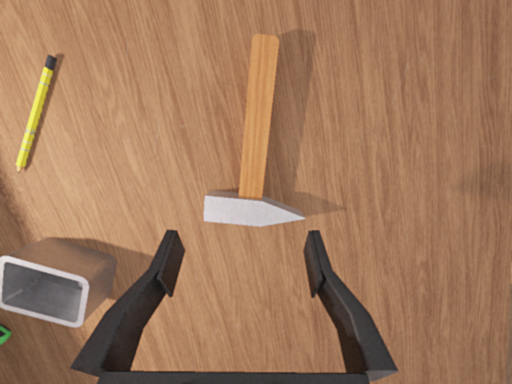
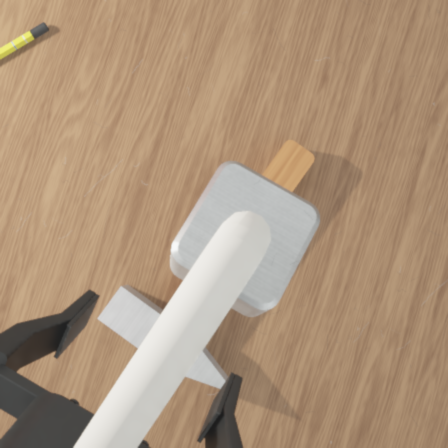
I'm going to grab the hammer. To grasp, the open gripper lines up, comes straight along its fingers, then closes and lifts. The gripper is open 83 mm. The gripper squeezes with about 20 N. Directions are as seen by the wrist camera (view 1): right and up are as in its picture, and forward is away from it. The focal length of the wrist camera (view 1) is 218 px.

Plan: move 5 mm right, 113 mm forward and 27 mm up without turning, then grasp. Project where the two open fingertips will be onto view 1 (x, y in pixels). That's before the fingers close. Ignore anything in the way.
(218, 197) and (287, 197)

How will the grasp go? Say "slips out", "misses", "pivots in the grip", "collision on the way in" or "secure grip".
collision on the way in

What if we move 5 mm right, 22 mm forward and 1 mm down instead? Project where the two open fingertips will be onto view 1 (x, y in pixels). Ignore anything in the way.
(197, 235) and (305, 235)

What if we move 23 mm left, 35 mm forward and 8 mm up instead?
(168, 221) and (268, 222)

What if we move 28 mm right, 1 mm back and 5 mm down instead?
(222, 248) and (347, 249)

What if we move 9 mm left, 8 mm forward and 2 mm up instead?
(173, 234) and (290, 235)
